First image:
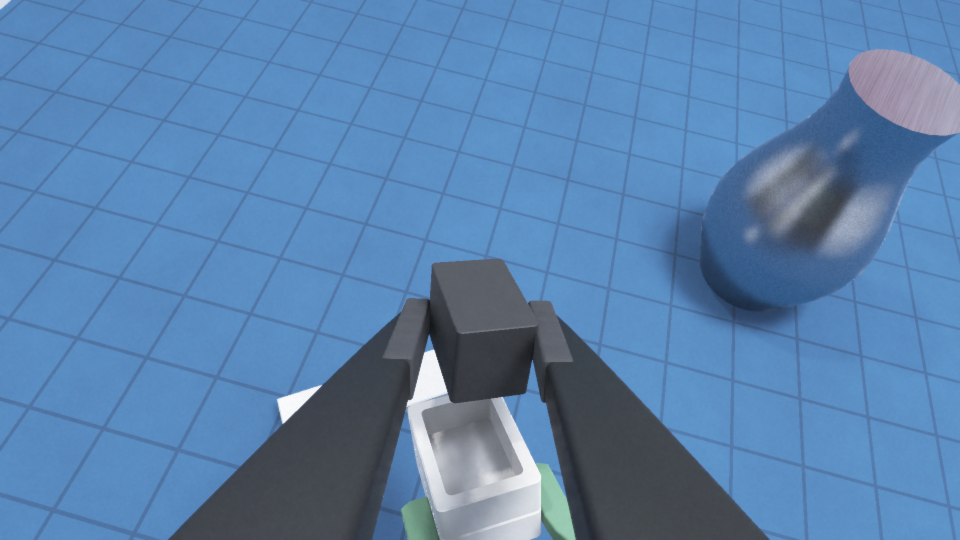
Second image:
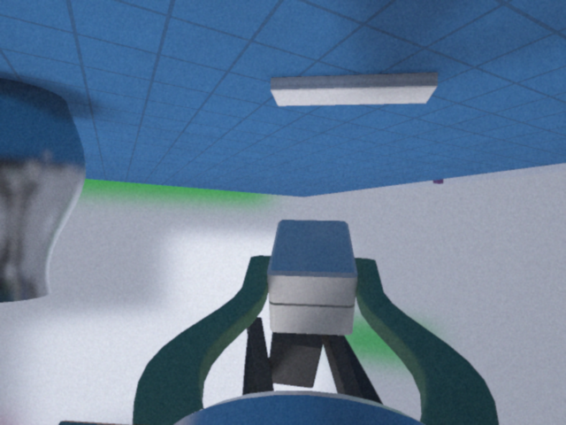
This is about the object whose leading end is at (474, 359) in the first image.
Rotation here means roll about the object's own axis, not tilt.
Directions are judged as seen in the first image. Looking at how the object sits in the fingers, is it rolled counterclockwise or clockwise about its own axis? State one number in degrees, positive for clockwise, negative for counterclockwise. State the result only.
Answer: -16.0
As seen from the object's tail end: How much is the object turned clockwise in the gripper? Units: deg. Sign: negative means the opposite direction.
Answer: -16.0
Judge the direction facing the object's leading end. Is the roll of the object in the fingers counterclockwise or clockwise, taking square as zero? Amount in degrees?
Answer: clockwise, 16.0°
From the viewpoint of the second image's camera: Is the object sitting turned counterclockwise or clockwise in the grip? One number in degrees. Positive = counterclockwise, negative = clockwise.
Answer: -16.0
